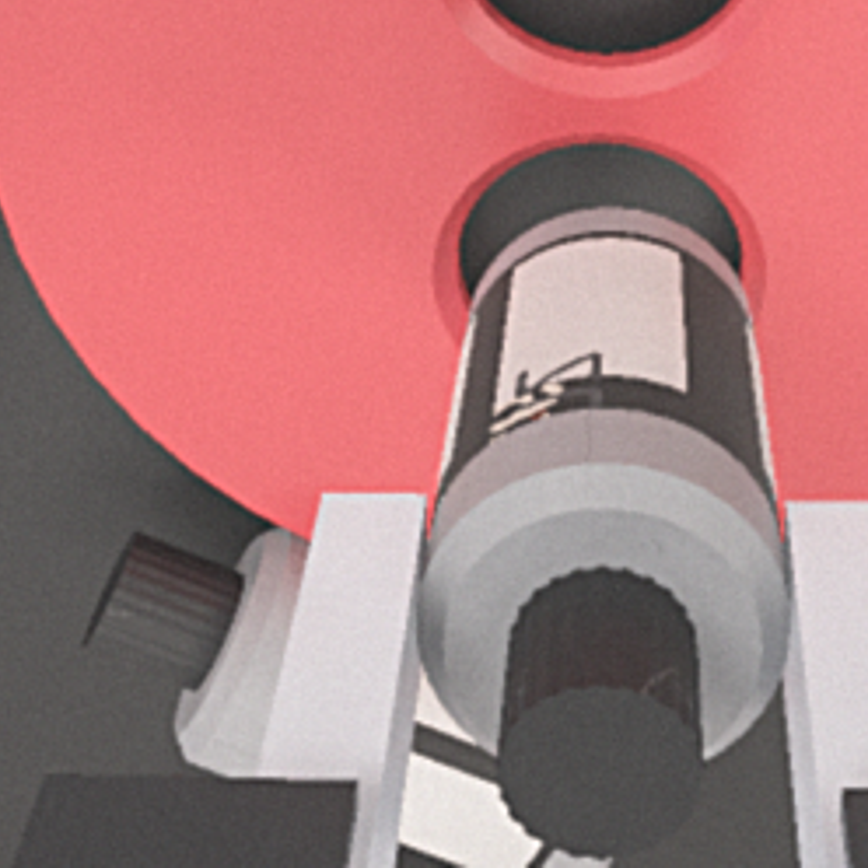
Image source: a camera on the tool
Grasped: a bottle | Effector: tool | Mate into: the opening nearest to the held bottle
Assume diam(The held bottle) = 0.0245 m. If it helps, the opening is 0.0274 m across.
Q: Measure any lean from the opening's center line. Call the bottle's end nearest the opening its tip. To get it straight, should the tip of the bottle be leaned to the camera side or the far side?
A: Lean it 8° to the camera side.

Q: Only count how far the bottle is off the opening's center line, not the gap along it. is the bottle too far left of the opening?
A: no

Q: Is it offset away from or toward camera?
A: Toward

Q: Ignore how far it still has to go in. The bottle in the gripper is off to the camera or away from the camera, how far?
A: To the camera, 4.2 mm.

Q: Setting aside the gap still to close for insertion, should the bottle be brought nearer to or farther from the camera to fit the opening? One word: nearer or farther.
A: farther
